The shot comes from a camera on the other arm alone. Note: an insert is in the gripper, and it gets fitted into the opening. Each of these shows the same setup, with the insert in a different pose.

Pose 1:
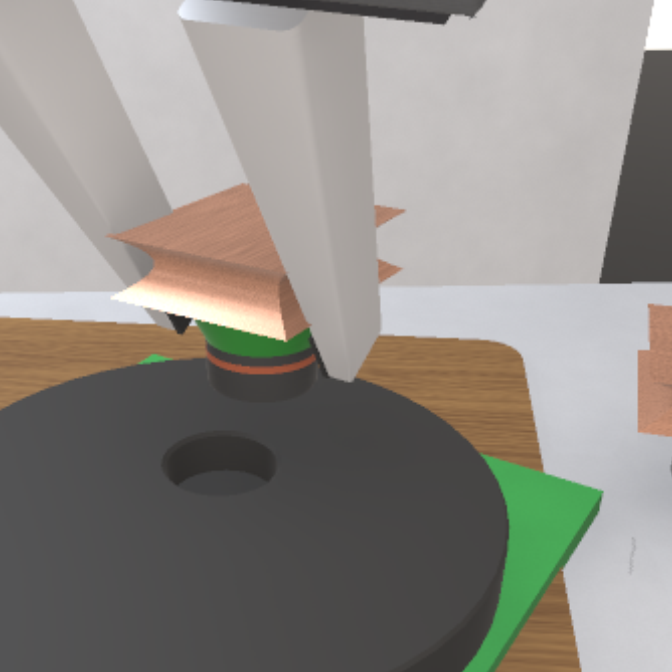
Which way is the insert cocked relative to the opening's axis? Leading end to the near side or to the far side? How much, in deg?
4 deg to the near side
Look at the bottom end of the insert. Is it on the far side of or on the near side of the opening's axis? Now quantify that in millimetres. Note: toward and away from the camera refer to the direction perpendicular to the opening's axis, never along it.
11.6 mm to the far side
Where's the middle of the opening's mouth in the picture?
[221, 461]
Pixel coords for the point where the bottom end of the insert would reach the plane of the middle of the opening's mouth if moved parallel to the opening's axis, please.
[263, 435]

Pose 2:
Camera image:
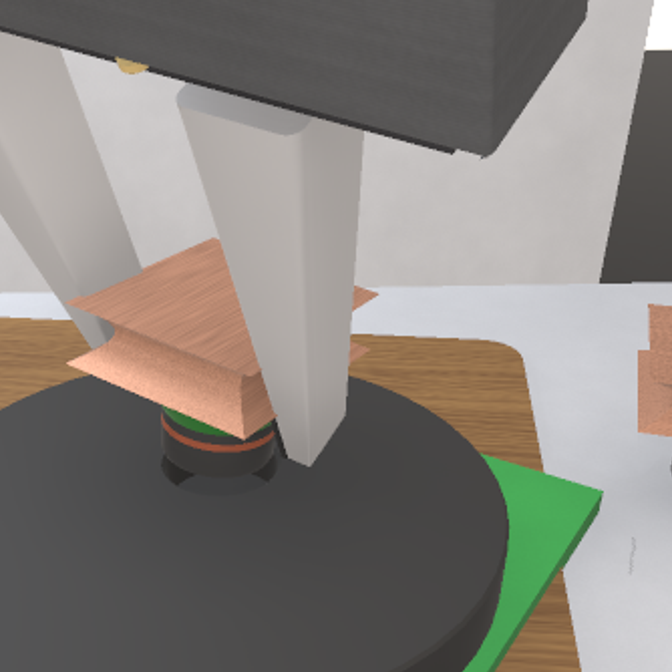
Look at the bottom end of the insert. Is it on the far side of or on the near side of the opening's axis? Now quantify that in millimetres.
2.5 mm to the near side
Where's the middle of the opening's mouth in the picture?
[221, 461]
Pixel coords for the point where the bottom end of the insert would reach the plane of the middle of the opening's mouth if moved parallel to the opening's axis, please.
[218, 467]

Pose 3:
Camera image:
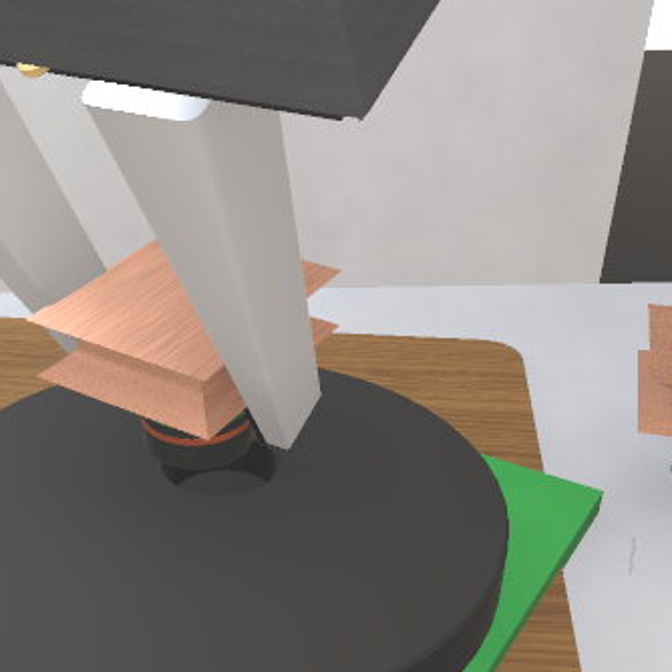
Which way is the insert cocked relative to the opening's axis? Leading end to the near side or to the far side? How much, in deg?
4 deg to the far side
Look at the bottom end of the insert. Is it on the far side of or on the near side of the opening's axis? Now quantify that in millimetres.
2.4 mm to the far side
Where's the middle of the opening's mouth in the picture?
[221, 461]
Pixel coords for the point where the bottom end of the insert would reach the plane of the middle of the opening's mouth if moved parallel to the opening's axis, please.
[200, 457]

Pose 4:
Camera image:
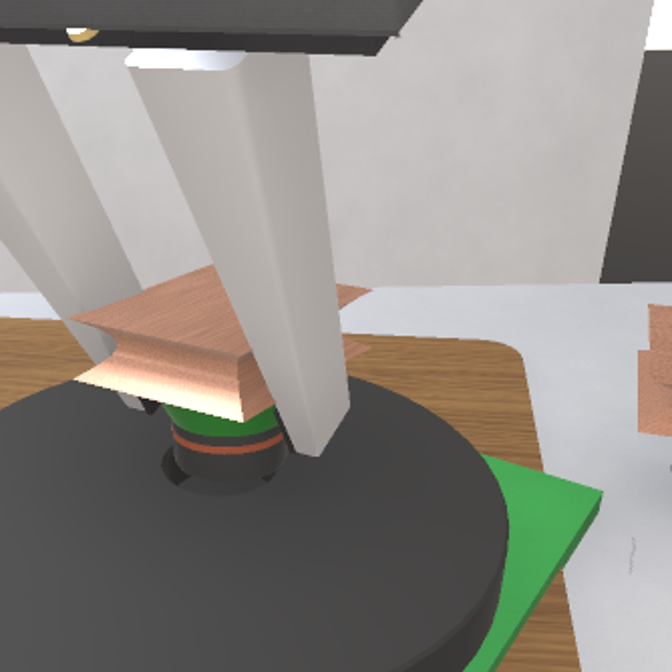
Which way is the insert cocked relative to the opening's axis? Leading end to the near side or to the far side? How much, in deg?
8 deg to the near side
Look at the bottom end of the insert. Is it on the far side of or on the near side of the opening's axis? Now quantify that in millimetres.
1.7 mm to the near side
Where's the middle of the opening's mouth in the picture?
[221, 461]
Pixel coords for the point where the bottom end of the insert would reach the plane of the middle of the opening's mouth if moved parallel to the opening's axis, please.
[231, 465]

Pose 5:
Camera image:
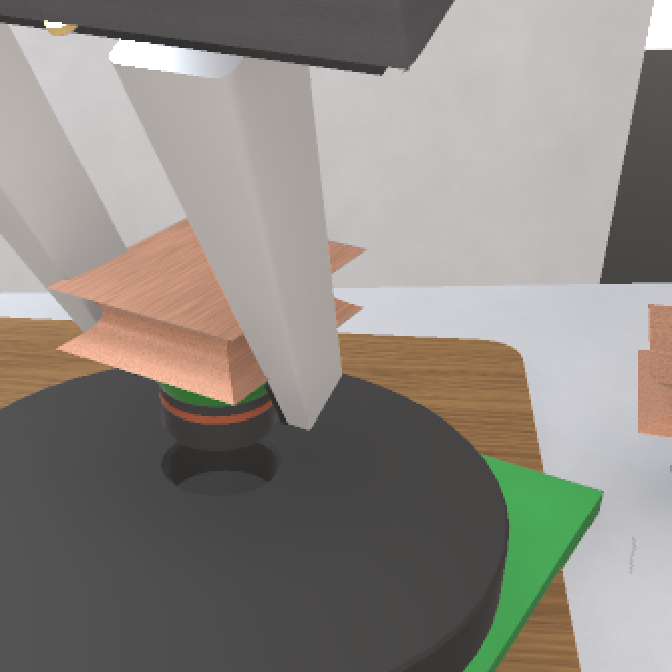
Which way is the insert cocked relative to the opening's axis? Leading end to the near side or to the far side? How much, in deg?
0 deg
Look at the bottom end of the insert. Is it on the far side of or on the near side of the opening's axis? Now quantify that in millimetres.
0.1 mm to the near side
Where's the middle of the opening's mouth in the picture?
[221, 461]
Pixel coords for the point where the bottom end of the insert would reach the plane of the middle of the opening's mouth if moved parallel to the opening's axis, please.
[221, 461]
